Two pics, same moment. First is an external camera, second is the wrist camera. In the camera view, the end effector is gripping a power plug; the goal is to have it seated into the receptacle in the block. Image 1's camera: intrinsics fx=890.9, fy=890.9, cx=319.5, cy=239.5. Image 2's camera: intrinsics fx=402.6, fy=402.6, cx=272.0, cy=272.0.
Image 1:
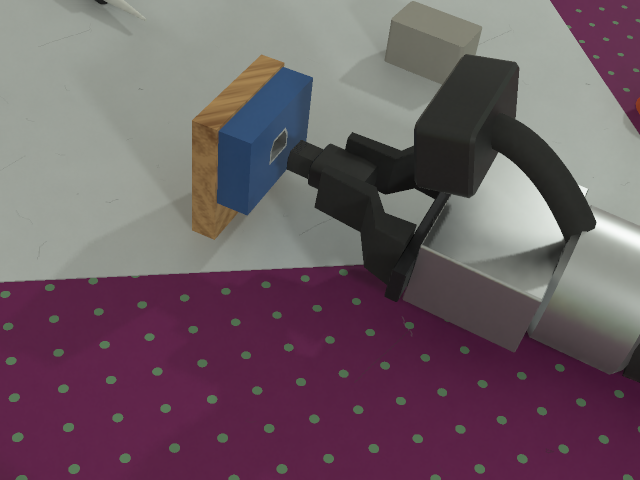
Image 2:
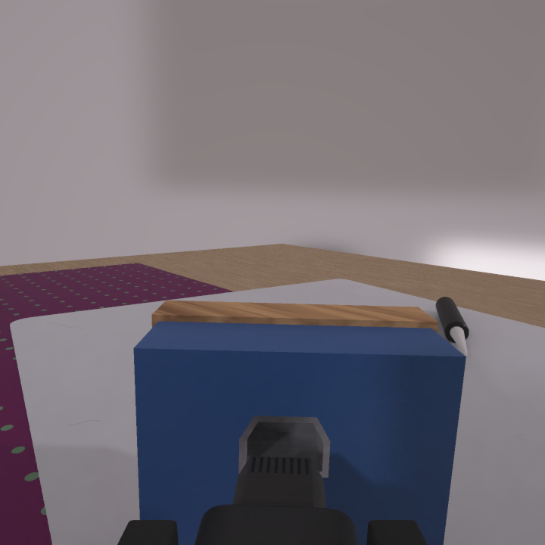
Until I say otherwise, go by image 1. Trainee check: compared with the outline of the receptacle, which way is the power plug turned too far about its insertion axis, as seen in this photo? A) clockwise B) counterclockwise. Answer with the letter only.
B
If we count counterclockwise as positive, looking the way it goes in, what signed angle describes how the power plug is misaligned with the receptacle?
2°
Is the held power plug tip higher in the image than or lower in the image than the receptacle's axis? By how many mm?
1 mm lower
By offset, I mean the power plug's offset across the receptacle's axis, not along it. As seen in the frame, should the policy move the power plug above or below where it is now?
Above
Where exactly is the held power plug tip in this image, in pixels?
[294, 153]
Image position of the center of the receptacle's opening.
[278, 144]
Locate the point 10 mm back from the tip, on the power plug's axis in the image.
[314, 161]
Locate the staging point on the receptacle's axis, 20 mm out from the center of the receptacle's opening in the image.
[318, 160]
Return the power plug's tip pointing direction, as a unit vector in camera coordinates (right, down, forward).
[-0.87, -0.41, 0.28]
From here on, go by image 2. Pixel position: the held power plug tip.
[280, 481]
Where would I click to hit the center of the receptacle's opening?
[284, 446]
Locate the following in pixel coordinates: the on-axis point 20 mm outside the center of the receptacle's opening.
[289, 537]
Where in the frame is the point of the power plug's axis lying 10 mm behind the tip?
[278, 532]
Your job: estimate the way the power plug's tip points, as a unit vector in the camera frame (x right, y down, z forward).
[0.05, -0.20, 0.98]
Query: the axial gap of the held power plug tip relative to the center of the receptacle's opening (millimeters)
9
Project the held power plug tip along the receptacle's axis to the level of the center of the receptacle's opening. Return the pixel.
[279, 449]
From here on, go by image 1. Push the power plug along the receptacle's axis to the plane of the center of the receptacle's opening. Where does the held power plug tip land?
[277, 146]
